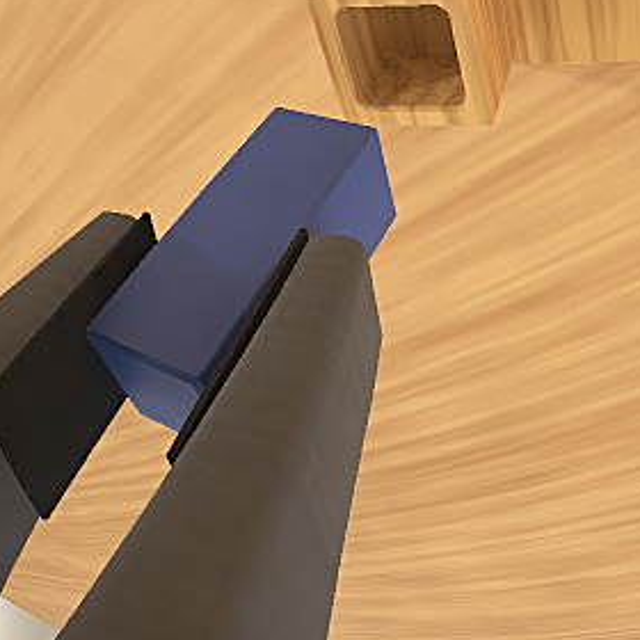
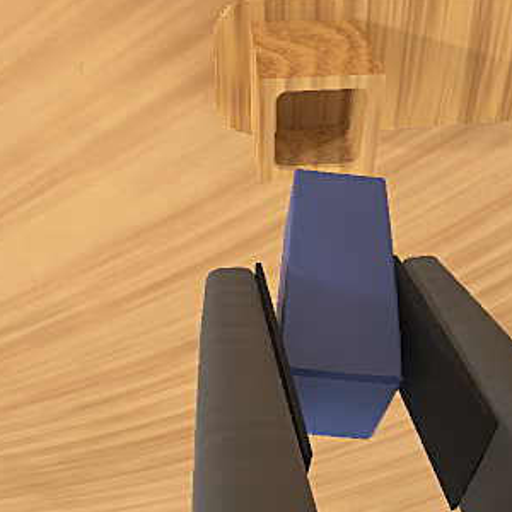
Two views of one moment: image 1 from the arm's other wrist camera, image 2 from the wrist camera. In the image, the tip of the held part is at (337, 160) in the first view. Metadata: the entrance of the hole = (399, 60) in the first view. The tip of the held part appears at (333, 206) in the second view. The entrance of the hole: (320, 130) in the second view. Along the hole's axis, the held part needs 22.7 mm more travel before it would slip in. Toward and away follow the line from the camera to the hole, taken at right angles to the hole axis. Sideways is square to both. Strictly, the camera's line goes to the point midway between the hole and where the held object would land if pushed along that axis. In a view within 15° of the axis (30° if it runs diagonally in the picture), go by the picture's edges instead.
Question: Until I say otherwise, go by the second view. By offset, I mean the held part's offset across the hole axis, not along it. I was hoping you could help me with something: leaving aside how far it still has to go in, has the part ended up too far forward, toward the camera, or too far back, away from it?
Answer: forward

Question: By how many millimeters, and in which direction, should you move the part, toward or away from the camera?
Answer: 1.0 mm away from the camera

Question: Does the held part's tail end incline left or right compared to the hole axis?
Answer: Left

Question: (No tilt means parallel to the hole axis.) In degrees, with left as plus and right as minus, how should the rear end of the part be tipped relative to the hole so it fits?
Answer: -9°

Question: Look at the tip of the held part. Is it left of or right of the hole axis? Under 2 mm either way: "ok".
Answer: ok

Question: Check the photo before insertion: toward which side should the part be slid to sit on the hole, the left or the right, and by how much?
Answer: The right, 1.1 mm

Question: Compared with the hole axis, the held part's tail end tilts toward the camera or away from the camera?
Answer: Toward

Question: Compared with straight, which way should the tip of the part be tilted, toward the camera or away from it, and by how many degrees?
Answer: Toward the camera, 4°

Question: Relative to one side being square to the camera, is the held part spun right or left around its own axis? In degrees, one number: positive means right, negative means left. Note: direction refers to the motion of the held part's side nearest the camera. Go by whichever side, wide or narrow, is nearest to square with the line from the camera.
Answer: 10

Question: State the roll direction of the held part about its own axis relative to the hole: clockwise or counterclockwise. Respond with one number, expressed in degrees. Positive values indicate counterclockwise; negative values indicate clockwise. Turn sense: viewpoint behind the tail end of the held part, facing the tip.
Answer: -4

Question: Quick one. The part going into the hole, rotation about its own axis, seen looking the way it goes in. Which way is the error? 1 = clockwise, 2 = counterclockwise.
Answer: 1
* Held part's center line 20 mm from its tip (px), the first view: (253, 274)
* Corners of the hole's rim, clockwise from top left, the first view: (329, 9), (445, 6), (468, 108), (359, 108)
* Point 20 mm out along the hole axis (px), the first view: (355, 150)
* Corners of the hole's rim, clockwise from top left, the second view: (276, 93), (368, 89), (359, 163), (274, 168)
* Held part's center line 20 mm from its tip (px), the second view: (332, 298)
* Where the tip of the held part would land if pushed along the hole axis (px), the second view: (313, 127)
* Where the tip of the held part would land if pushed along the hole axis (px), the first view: (390, 56)
